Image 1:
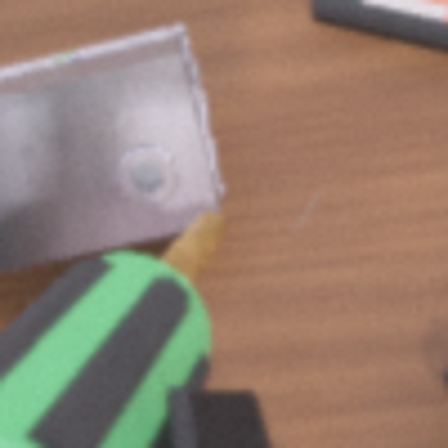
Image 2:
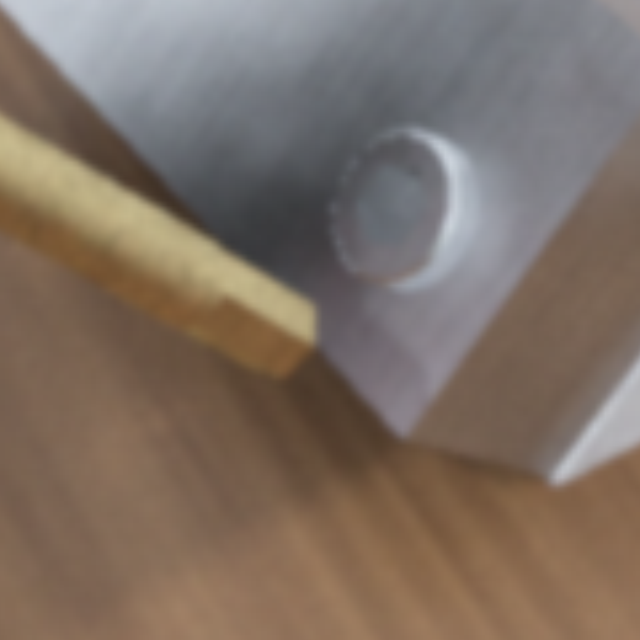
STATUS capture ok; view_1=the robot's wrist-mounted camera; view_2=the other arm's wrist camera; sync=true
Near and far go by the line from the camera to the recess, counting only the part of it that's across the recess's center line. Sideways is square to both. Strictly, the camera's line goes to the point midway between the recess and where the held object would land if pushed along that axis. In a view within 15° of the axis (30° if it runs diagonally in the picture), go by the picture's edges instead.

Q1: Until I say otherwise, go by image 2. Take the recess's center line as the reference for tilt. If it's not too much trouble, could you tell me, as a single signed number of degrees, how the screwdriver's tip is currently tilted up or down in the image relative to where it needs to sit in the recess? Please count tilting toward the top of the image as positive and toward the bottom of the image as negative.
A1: -11°
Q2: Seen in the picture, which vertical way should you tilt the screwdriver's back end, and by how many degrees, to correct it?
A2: Down, 11°
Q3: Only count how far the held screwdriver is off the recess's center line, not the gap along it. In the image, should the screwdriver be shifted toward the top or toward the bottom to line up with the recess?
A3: Toward the top
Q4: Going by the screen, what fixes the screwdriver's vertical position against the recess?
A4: Bring it higher
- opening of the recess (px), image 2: (391, 205)
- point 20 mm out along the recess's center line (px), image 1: (144, 208)
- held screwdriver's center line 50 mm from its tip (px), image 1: (164, 287)
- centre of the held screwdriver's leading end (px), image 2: (287, 340)
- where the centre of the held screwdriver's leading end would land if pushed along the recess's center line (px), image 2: (412, 373)
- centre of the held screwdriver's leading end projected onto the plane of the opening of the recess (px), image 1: (211, 203)
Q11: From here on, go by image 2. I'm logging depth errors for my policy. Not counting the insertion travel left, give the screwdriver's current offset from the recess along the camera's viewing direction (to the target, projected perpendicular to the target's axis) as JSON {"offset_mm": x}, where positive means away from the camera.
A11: {"offset_mm": -6.7}
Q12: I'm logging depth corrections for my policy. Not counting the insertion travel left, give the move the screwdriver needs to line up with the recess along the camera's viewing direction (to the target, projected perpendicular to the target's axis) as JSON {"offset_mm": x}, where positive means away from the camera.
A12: {"offset_mm": 6.7}
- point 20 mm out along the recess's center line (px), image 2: (209, 143)
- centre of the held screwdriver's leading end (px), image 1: (211, 225)
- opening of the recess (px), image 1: (147, 177)
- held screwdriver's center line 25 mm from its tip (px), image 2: (36, 195)
